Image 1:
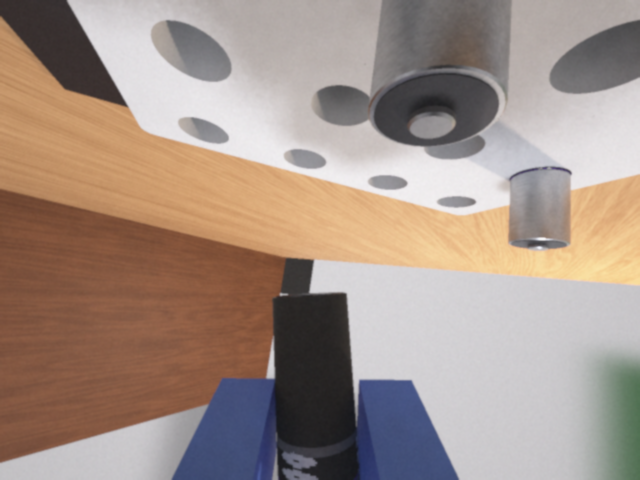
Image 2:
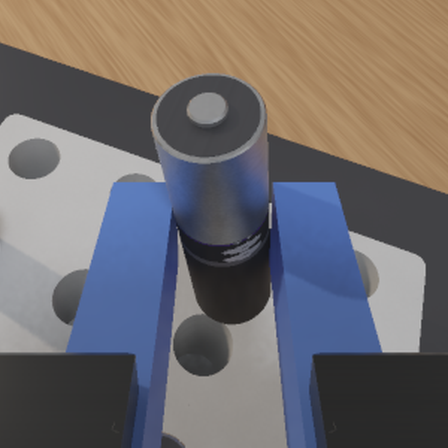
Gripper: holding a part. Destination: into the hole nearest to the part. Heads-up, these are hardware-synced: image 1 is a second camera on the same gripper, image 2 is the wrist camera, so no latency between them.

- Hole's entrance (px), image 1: [342, 107]
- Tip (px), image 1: [309, 293]
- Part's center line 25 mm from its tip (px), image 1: [317, 436]
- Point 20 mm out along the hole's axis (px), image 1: [330, 189]
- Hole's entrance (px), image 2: [203, 344]
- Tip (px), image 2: [232, 286]
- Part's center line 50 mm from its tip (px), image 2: [208, 113]
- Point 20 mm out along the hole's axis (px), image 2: [212, 311]
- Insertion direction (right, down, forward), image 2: [-0.13, 0.67, 0.73]
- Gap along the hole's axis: 42.8 mm
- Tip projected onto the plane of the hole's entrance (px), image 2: [207, 363]
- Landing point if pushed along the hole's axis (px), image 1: [338, 94]

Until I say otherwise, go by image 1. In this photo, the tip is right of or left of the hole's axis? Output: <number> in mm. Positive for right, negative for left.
-1.2

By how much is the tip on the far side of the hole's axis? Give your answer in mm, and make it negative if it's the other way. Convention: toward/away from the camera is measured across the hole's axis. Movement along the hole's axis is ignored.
-4.3

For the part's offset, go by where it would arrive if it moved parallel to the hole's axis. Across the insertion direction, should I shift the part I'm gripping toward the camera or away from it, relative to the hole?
I should shift it away from the camera.

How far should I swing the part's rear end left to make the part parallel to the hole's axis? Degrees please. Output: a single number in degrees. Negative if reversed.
12
